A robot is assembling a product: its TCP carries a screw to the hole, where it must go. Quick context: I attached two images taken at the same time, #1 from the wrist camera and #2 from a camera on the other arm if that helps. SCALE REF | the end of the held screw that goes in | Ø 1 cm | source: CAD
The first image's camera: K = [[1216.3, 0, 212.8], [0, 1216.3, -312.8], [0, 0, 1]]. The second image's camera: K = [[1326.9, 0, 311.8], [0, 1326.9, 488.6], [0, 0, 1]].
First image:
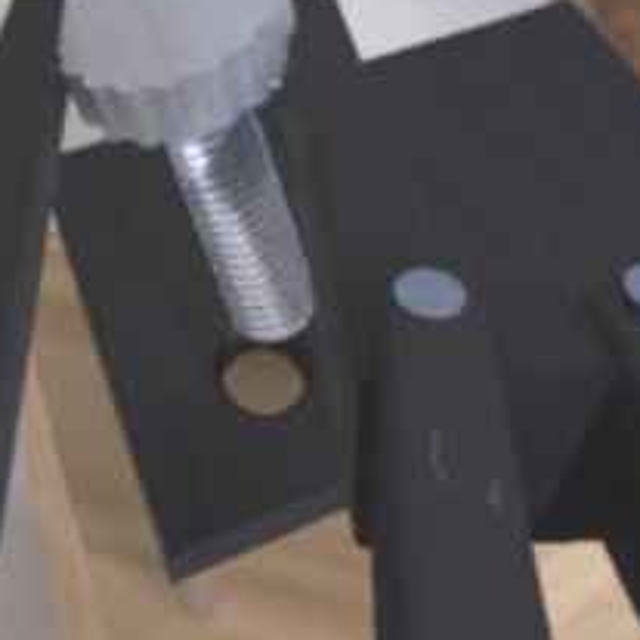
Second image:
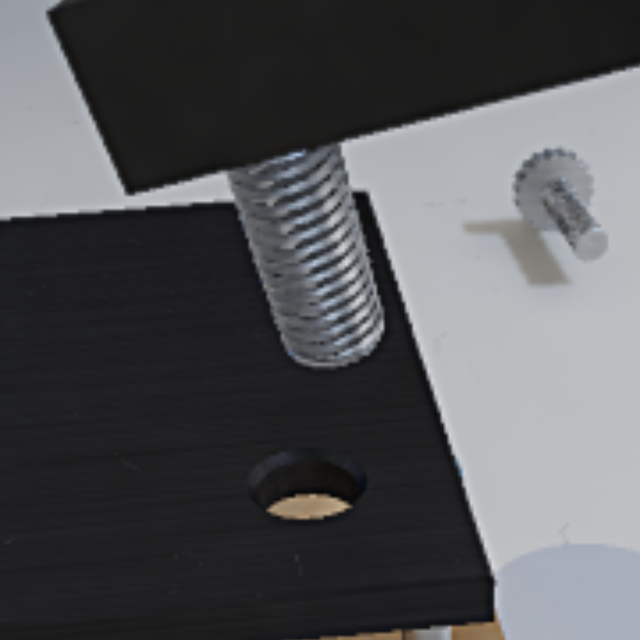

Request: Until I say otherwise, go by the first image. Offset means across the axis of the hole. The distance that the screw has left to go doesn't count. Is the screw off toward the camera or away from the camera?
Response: toward the camera
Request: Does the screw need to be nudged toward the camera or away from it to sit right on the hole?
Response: Away from it
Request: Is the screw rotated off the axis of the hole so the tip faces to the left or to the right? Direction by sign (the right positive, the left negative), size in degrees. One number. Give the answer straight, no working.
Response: 17
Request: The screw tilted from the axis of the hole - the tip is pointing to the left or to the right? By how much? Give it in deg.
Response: 17° right
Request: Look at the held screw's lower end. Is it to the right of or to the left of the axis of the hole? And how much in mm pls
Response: 0.6 mm right
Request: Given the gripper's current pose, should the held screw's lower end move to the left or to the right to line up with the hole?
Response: left
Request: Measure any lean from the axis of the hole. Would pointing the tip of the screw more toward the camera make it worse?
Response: Yes
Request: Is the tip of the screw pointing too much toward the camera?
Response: Yes
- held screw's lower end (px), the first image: (273, 304)
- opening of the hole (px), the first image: (264, 365)
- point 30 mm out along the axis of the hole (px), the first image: (273, 205)
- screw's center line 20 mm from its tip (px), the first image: (227, 174)
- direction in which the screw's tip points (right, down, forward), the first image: [0.27, 0.89, 0.38]
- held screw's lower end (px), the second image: (334, 333)
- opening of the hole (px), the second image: (306, 482)
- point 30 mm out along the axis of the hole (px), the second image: (291, 209)
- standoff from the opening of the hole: 17.5 mm
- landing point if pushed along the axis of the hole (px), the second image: (340, 484)
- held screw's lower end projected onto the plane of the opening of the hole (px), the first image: (268, 394)
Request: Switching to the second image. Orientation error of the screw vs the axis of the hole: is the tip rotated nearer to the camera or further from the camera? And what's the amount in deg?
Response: 14° further
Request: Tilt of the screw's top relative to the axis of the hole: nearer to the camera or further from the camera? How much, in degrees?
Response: 14° nearer
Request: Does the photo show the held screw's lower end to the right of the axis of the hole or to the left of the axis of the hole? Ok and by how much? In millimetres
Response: 3.4 mm right
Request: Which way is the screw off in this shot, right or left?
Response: It's off to the right.
